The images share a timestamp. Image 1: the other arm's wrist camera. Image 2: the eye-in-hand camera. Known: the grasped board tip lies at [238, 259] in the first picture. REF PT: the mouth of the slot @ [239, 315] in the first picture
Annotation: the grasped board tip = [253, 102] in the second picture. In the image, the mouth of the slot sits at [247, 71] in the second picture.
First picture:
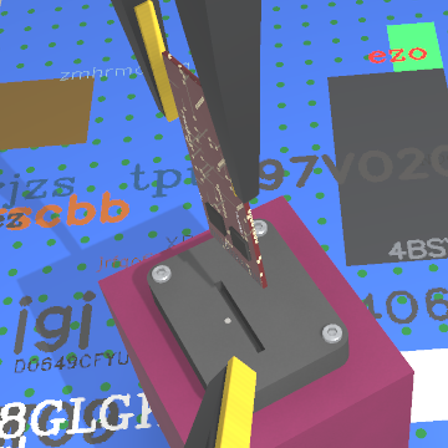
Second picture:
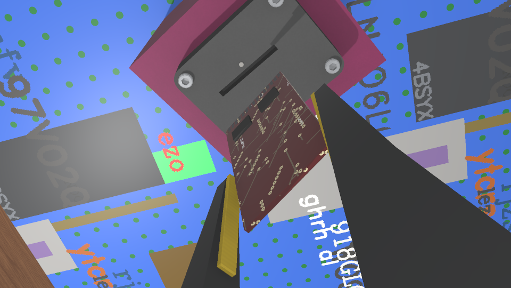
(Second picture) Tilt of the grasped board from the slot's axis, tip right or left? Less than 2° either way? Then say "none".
Left

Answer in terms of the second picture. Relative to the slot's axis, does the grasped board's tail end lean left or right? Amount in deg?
Right, 6°
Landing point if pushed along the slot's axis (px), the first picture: [248, 311]
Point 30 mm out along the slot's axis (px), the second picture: [248, 97]
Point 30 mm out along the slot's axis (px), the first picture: [227, 262]
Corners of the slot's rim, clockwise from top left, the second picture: [218, 92], [273, 44], [278, 49], [223, 96]

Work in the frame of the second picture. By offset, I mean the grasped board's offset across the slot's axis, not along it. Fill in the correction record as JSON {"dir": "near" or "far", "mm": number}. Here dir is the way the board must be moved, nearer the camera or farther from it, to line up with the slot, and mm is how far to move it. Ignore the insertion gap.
{"dir": "near", "mm": 2.8}

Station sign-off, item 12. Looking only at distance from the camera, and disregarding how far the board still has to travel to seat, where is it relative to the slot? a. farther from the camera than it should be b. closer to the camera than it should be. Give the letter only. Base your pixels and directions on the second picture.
a
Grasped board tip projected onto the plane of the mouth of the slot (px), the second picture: [252, 77]
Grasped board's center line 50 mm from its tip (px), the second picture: [276, 157]
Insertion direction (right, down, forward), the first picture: [0.05, 0.60, 0.80]

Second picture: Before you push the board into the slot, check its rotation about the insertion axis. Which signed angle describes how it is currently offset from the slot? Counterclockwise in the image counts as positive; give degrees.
+6°

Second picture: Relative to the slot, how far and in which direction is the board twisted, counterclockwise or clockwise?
It's twisted 6° counterclockwise.

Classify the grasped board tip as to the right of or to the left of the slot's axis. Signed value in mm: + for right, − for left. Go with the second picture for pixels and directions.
+2.0
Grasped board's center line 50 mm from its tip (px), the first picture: [206, 132]

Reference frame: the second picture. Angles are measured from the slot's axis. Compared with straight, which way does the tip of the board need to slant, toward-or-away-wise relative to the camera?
Toward the camera

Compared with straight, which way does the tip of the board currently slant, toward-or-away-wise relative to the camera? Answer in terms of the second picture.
Away from the camera

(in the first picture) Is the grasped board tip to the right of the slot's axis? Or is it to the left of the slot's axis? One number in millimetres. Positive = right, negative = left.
+3.4
